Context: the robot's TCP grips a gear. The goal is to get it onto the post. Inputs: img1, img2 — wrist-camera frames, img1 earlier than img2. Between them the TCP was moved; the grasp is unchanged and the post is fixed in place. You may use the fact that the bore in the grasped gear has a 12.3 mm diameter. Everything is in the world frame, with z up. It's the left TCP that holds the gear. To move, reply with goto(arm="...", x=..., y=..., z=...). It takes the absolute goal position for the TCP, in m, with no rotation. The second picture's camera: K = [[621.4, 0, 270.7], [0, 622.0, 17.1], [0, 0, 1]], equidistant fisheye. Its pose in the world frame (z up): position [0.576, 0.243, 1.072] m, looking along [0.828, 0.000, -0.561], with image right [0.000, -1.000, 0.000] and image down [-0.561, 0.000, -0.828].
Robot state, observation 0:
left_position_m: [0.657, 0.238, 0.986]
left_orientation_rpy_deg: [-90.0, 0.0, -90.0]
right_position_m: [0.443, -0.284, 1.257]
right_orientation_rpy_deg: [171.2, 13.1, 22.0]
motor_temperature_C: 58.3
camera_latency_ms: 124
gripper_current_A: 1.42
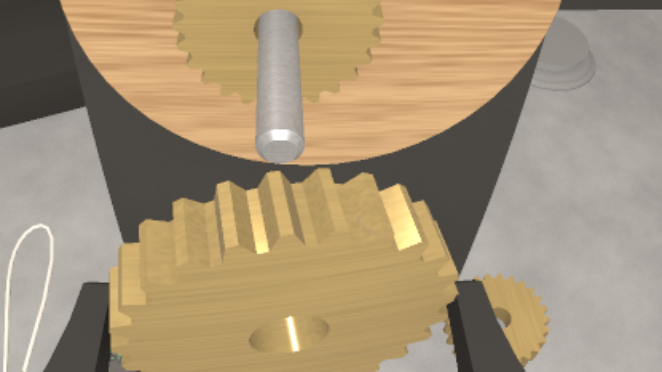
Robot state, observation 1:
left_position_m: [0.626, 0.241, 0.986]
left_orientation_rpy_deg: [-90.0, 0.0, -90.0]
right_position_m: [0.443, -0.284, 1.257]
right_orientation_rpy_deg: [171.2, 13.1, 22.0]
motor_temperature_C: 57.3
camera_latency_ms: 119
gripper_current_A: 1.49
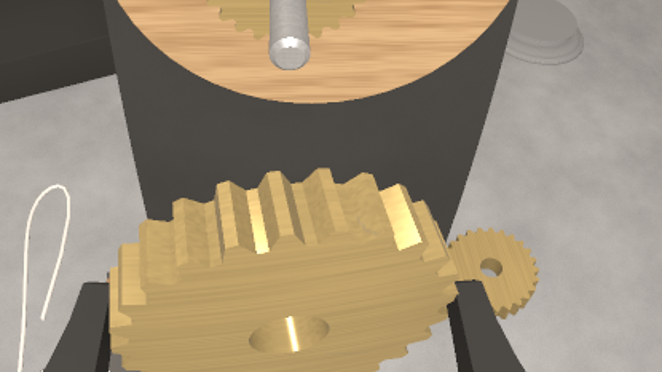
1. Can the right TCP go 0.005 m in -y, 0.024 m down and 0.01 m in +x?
goto(arm="right", x=0.453, y=-0.289, z=1.233)
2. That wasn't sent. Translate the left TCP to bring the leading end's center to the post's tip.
goto(arm="left", x=0.688, y=0.238, z=0.983)
